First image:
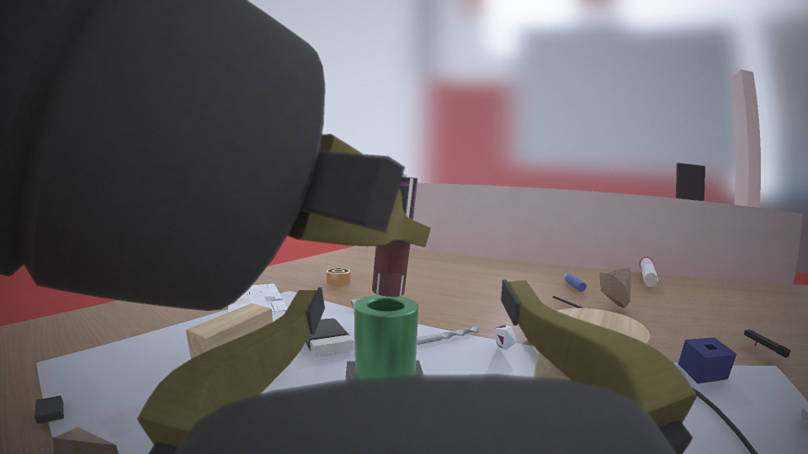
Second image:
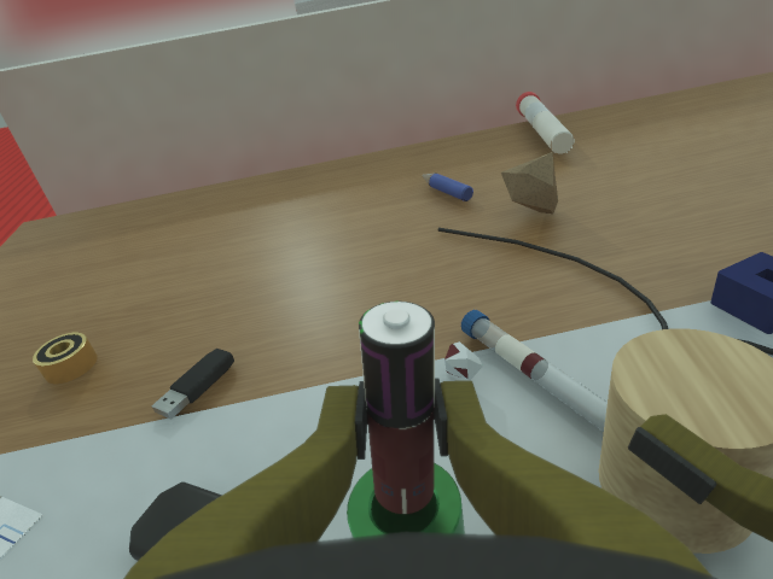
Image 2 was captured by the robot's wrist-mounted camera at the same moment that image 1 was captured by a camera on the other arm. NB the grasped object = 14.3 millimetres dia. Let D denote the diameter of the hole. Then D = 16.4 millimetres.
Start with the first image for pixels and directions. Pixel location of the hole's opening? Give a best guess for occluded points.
x=386, y=304
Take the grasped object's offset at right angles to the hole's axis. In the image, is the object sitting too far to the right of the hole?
Yes
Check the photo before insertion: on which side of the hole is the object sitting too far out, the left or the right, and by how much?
The right, 1 mm
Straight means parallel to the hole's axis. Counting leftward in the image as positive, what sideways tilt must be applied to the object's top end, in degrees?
5°
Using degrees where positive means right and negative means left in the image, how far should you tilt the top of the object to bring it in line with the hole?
-5°
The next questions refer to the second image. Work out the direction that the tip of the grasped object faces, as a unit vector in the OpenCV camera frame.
[0.05, 0.83, 0.55]
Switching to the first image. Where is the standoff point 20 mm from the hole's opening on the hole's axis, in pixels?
x=387, y=260
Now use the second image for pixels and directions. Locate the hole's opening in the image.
x=403, y=503
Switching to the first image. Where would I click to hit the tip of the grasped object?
x=388, y=291
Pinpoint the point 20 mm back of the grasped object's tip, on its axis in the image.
x=392, y=247
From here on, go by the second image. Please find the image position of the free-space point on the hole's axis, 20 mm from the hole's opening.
x=392, y=450
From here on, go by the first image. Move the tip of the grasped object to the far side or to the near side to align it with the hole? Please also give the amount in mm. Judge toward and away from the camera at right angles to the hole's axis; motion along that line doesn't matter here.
1 mm to the far side
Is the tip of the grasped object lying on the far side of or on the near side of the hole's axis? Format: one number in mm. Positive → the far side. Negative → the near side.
-1
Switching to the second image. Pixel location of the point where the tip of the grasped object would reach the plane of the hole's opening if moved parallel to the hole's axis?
x=407, y=503
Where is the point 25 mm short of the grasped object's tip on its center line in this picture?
x=400, y=415
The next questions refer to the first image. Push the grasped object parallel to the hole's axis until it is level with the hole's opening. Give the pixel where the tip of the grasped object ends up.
x=387, y=304
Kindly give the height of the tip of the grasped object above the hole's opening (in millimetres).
6
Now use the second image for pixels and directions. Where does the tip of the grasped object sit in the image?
x=404, y=487
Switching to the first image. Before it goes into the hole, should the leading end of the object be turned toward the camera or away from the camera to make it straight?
toward
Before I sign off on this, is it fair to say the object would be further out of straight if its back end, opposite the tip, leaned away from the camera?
No
